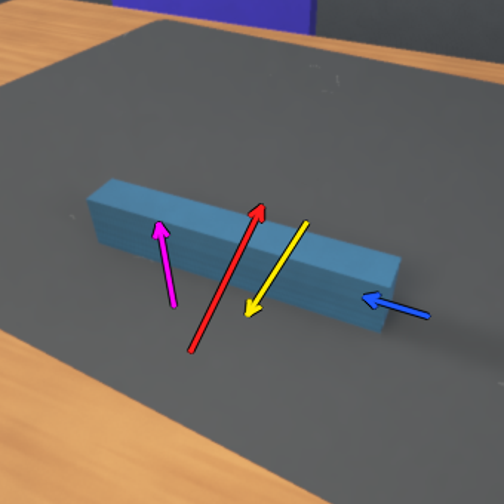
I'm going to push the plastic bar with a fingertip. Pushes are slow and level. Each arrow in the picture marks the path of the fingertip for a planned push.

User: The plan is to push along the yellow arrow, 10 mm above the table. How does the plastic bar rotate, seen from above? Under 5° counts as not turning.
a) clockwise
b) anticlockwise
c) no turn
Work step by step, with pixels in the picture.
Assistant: The push goes from (306, 223) to (248, 314).
In the picture, it goes mostly down.
The center of mass is at (235, 249). Projected to the push's height, it's at (235, 254).
The push's line passes right of the center of mass.
Pushing down, right of the center of mass, turns it clockwise.
Answer: a
